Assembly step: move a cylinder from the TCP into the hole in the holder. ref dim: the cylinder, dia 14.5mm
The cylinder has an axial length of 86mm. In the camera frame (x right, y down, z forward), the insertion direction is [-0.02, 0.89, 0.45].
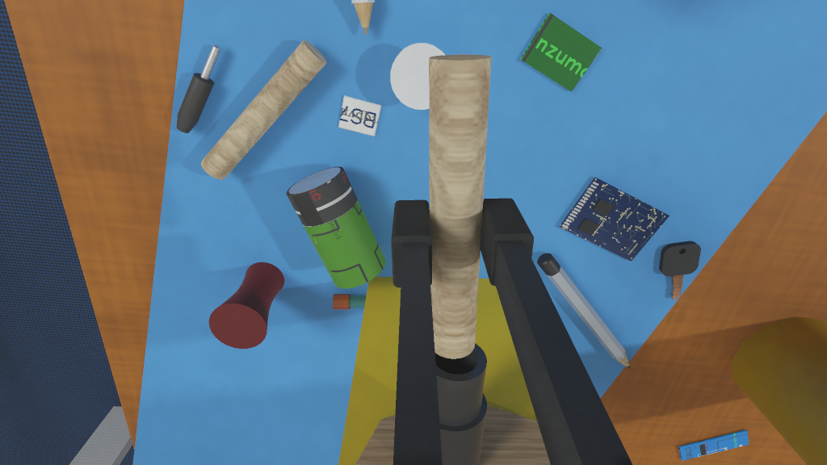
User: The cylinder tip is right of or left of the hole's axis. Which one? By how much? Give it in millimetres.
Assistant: left, 1.4 mm
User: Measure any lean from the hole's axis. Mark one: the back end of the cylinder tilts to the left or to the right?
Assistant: left
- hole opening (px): (455, 357)
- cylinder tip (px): (452, 342)
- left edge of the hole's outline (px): (433, 355)
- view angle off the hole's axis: 47 deg
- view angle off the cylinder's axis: 49 deg
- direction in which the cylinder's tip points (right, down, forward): [0.02, 0.89, 0.45]
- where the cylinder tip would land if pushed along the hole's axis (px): (451, 356)
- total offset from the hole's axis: 1.5 mm
